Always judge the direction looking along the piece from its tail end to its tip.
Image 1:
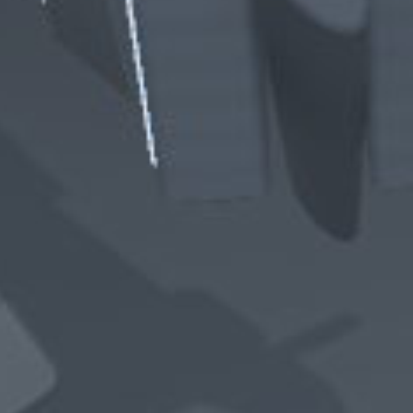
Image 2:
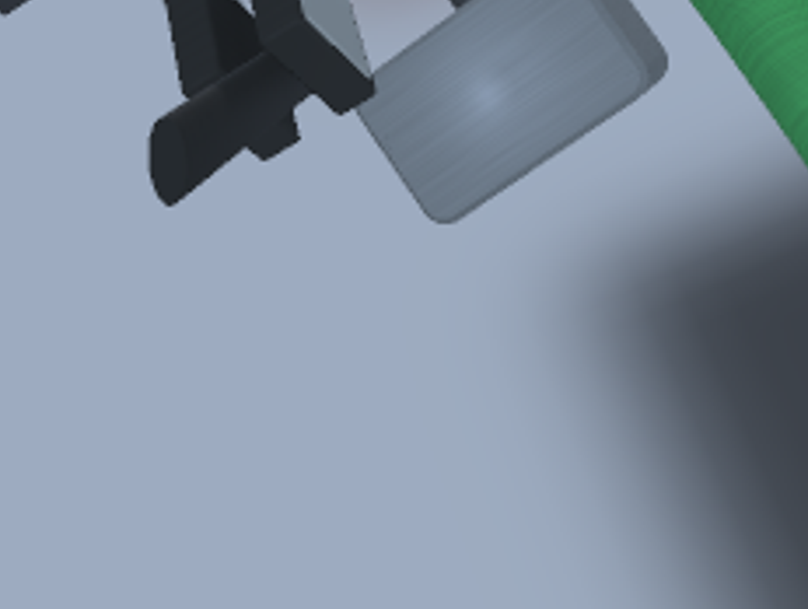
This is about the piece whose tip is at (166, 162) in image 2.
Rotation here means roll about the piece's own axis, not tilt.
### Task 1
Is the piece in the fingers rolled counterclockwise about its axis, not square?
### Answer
Yes
